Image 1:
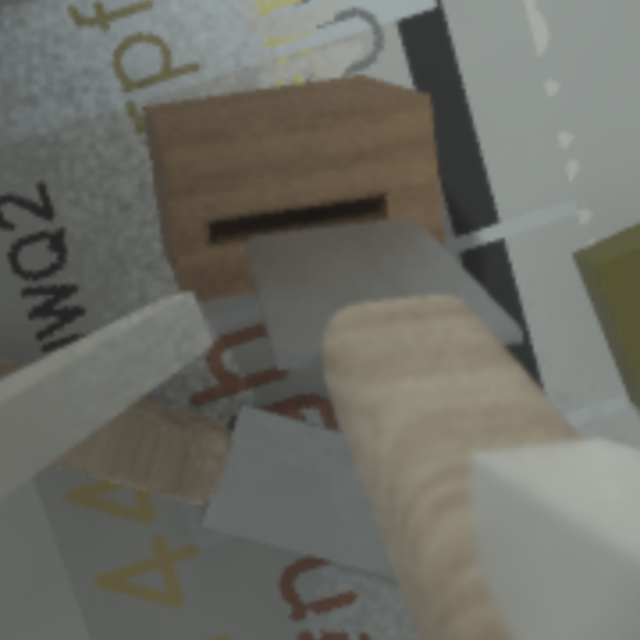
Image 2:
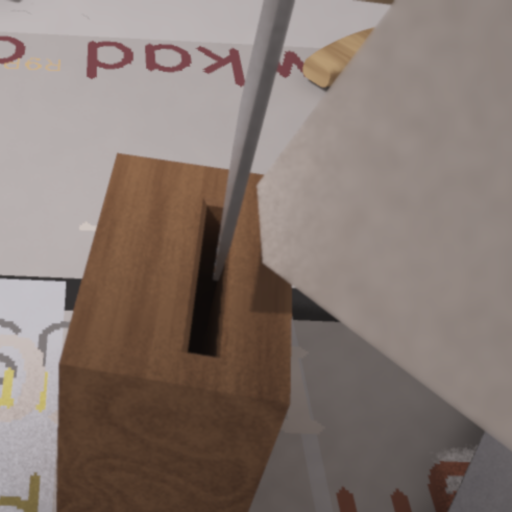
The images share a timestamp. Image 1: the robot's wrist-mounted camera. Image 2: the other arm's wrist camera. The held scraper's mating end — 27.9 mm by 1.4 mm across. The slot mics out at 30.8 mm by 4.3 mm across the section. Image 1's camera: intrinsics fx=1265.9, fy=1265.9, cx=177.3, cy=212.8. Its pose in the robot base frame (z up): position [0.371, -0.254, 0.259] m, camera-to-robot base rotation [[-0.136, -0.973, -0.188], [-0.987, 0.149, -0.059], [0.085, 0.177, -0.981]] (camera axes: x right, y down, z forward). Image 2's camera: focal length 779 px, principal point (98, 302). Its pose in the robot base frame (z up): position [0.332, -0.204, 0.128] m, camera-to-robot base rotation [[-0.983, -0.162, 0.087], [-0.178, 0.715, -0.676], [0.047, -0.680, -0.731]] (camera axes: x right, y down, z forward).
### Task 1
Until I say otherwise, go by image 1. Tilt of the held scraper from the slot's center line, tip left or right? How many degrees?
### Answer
right, 4°
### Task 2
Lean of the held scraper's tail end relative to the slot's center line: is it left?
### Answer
yes
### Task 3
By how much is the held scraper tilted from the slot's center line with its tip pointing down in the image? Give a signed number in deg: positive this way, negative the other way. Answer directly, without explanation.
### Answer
-1
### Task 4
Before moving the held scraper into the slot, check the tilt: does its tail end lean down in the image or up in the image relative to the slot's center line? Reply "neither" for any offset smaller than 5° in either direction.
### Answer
neither
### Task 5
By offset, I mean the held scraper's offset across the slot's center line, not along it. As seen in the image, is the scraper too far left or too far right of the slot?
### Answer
Too far right
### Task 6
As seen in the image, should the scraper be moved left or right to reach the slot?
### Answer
Left
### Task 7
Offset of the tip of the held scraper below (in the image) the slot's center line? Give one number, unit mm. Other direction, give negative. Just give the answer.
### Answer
-0.3
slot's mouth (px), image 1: (299, 221)
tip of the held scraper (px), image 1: (328, 229)
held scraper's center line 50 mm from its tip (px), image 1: (378, 314)
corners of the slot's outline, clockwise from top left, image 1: (208, 223), (387, 196), (389, 220), (211, 247)
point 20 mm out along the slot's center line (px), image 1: (323, 245)
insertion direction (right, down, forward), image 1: [-0.09, -0.18, 0.98]
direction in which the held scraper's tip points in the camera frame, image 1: [-0.01, -0.20, 0.98]
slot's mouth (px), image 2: (213, 270)
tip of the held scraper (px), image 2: (225, 210)
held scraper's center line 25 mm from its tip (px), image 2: (263, 53)
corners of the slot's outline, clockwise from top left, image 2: (207, 201), (234, 205), (220, 354), (188, 348)
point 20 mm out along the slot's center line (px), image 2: (238, 156)
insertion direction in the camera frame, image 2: [-0.05, 0.68, 0.73]
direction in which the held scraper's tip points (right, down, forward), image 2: [-0.04, 0.62, 0.78]
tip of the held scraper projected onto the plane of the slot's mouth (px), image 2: (215, 256)
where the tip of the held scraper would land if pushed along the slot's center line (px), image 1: (317, 219)
